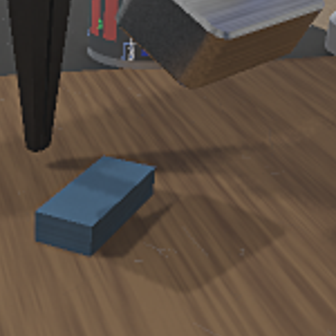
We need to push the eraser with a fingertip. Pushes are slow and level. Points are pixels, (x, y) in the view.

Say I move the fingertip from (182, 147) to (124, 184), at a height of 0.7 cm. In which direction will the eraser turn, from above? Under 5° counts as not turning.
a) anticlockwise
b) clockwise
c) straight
c
